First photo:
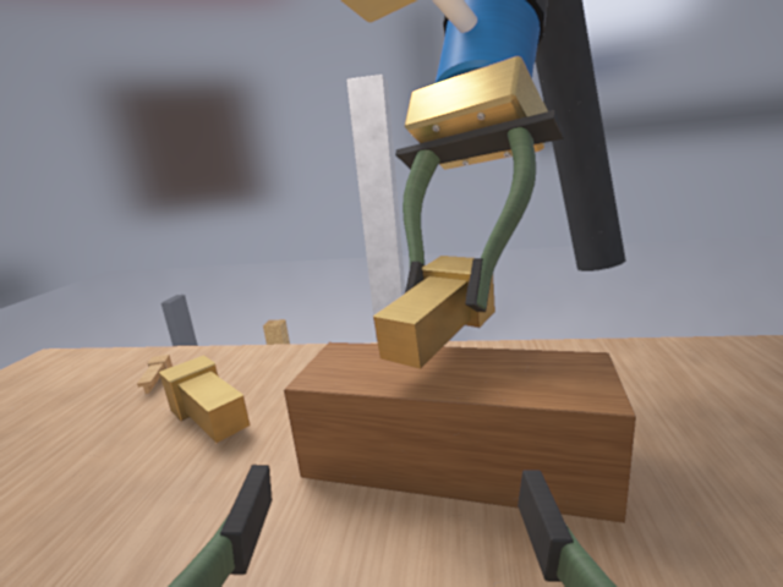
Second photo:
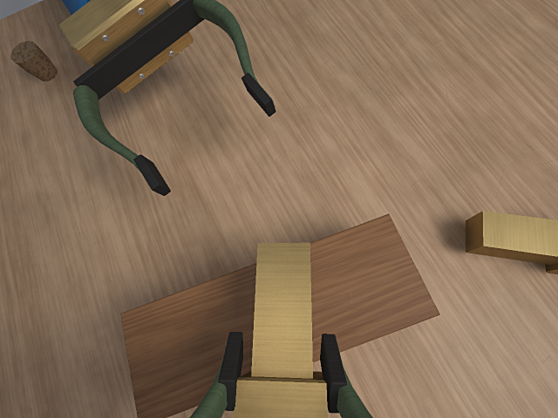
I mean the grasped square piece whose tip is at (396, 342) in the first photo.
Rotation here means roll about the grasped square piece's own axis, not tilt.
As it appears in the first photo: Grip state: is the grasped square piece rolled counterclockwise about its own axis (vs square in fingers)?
No
